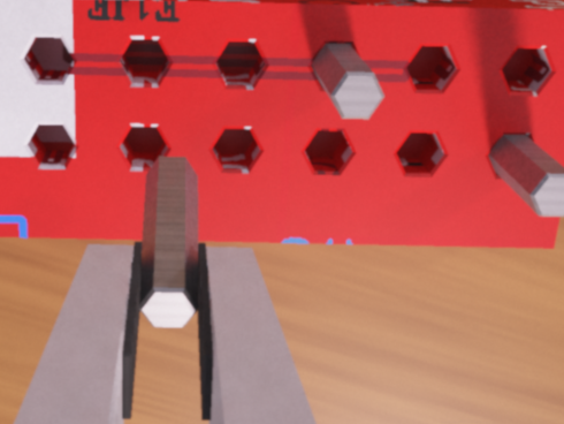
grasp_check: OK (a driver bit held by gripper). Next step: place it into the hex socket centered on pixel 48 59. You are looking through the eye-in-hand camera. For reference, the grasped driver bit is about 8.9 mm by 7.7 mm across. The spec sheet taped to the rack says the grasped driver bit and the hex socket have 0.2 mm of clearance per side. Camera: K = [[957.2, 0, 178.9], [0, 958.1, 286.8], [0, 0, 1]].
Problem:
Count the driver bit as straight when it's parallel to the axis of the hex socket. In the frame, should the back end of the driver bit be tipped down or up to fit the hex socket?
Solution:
up

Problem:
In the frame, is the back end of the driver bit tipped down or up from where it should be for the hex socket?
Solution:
down

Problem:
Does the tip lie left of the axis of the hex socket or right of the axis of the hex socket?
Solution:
Right

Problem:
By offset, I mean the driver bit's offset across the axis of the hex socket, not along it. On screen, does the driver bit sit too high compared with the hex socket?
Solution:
No
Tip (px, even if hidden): (172, 173)
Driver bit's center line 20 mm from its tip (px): (170, 247)
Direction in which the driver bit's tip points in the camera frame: [0.01, -0.66, 0.75]
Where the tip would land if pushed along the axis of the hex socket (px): (172, 137)
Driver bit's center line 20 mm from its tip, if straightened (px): (171, 214)
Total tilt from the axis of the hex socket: 16.8 degrees
